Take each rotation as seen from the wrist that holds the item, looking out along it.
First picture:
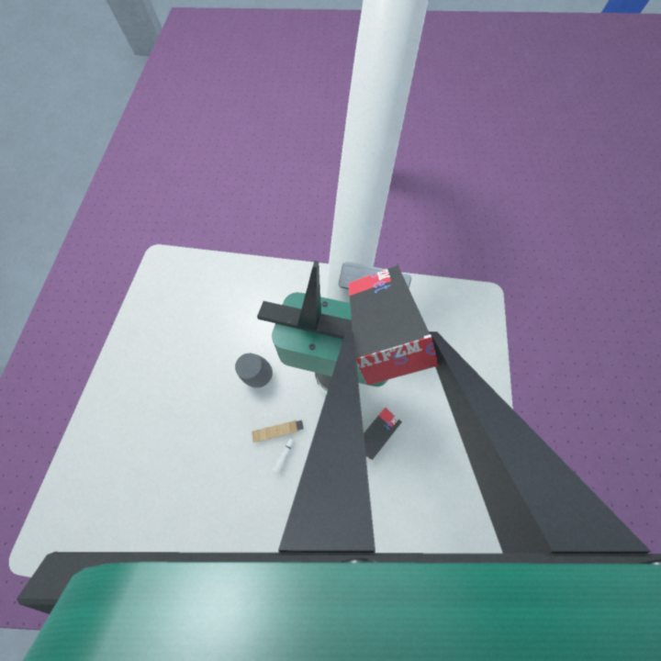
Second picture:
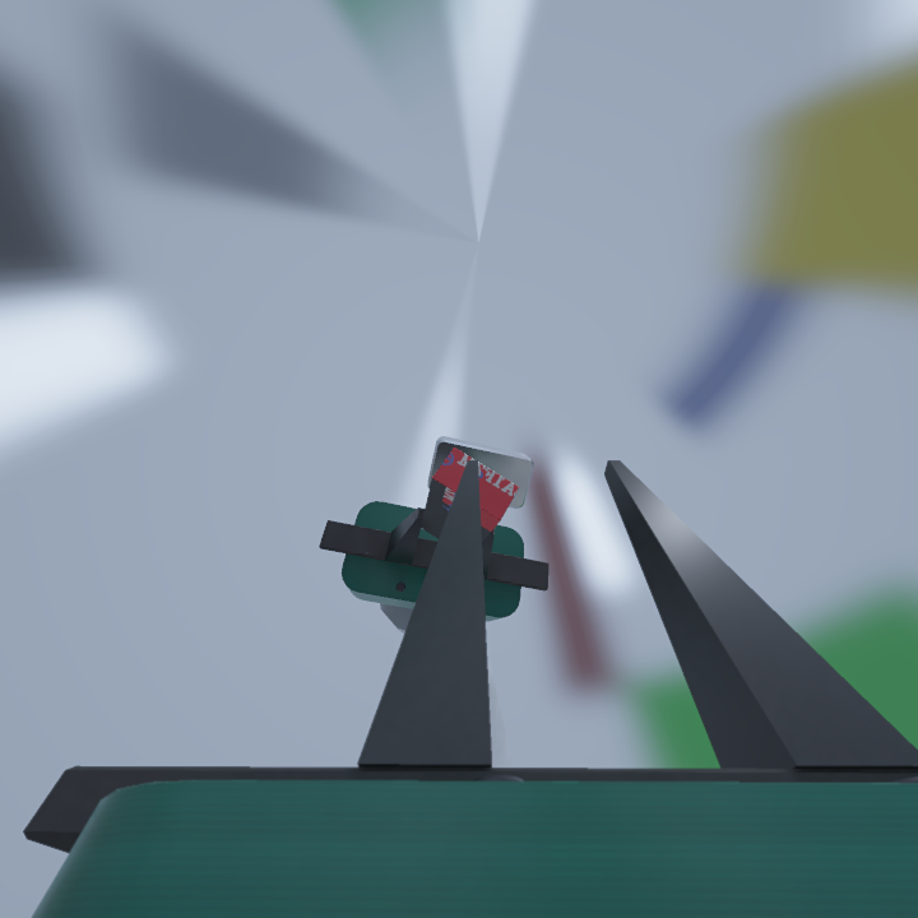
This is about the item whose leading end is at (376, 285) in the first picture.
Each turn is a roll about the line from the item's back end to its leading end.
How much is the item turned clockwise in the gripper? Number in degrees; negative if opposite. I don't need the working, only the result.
-22
